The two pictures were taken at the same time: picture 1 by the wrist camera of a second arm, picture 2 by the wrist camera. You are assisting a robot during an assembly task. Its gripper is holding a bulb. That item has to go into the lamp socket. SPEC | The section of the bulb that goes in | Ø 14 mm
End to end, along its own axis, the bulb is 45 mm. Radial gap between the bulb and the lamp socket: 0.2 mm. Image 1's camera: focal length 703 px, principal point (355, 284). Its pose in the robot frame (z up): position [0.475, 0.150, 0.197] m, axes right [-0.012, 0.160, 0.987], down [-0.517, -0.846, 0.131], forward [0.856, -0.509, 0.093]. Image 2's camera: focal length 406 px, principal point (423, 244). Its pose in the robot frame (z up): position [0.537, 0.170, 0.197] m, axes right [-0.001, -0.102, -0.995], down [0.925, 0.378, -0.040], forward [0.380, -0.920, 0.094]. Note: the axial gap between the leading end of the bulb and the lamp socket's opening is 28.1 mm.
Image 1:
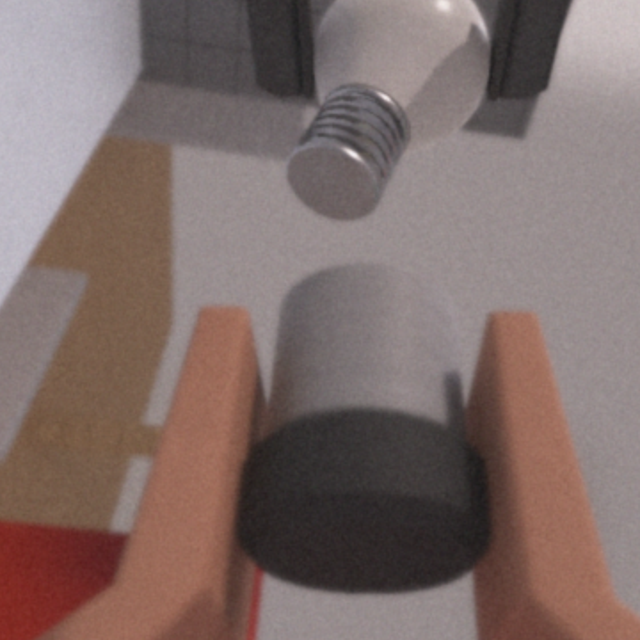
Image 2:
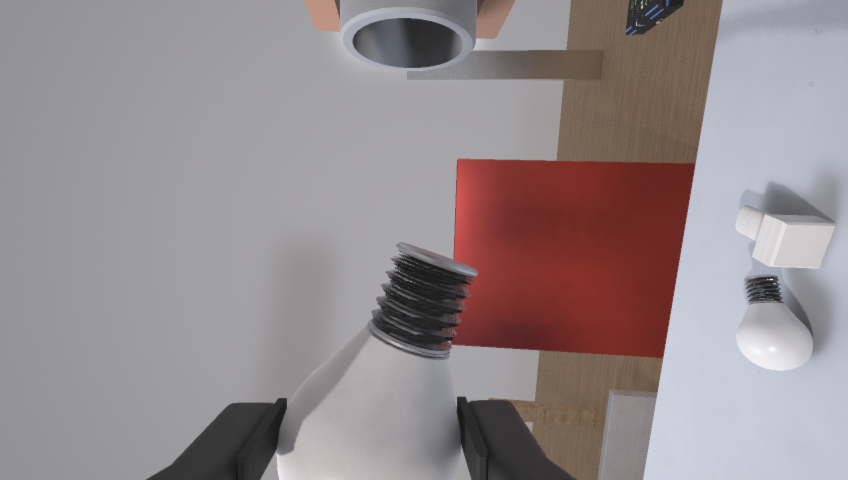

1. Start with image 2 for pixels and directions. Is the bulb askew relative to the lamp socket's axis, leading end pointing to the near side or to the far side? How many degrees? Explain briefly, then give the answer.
If it were straight, the bulb would be seen about 94° from end-on
It's seen about 93° from end-on
Its rear end leans 94 - 93 = 1° to the near side, so its leading end points to the far side
Answer: 1 deg to the far side

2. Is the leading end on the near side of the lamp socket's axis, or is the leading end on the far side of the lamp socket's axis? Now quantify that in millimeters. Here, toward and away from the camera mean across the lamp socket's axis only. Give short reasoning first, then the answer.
Image 2: leading end at (438, 255), lamp socket at (408, 46)
Image 1: leading end at (330, 185), lamp socket at (367, 317)
Let g be the gap along the axis, d the offset away from image 2's camera, and s the offset to the right in image 2
s ≈ 4.8 mm
In image 2 it looks 29.2 mm out along the axis: 0.92 g + 0.4 d - 0.02 s = 29.2
In image 1 it looks 17.6 mm out along the axis: 0.81 g - 0.59 d + 0.04 s = 17.6
Solving: g = 28.0 mm, d = 8.9 mm
Answer: 8.9 mm to the far side

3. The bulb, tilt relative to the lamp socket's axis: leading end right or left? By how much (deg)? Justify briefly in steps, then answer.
Leading end at (438, 255)
30 mm back along its center line: (373, 434)
If it were straight, that would be at (434, 444)
The difference has a component of 61.3 px left
At about 6.31 px/mm, that's 61.3 / 6.31 = 9.7 mm
Its rear end leans asin(9.7 / 30) = 19° that way, so its leading end points right
Answer: 19 deg right
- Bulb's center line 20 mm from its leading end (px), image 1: (378, 101)
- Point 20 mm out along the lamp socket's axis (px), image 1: (370, 180)
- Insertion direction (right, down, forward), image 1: [-0.03, 0.78, -0.63]
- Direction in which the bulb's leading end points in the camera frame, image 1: [-0.35, 0.72, -0.60]
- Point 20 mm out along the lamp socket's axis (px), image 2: (405, 199)
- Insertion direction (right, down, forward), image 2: [0.02, -1.00, -0.04]
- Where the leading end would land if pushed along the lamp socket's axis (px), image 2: (441, 72)
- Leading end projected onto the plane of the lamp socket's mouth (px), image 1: (318, 362)

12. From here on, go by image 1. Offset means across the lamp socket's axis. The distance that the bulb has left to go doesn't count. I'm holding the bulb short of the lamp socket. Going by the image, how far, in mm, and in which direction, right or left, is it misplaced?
5.0 mm, left
